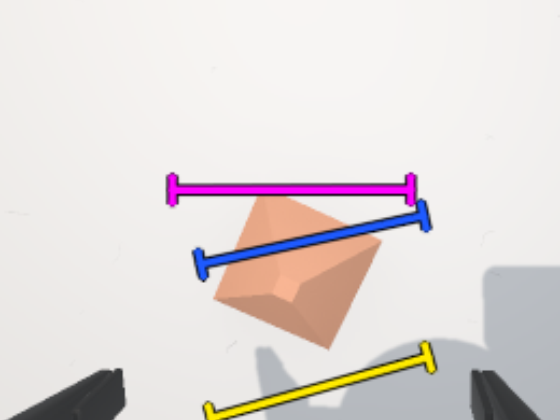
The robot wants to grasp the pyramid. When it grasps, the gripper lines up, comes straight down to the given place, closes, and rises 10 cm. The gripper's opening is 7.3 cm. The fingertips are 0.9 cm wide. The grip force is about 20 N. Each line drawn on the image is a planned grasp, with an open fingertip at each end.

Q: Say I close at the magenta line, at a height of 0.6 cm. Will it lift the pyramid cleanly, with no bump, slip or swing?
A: No.
